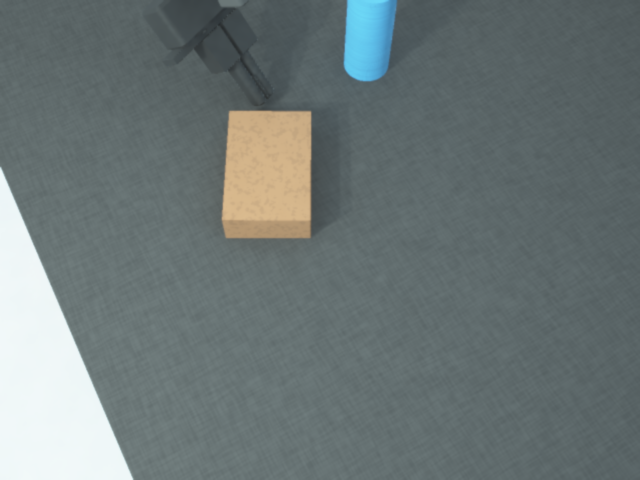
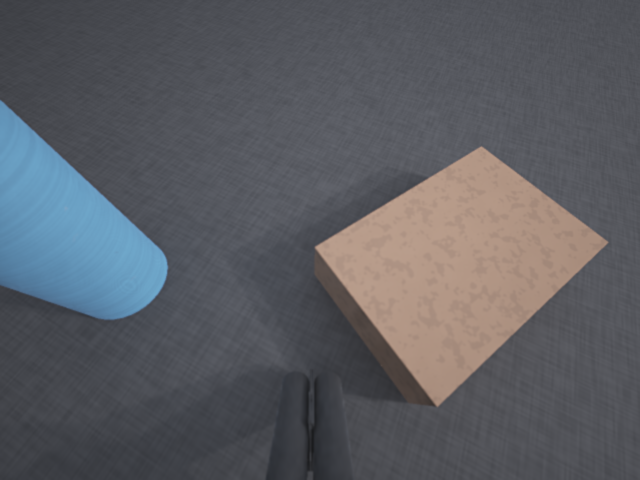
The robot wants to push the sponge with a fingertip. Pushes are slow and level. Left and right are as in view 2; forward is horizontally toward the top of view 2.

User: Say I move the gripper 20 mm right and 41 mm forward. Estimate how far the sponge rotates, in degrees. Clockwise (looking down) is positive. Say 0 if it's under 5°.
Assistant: 11
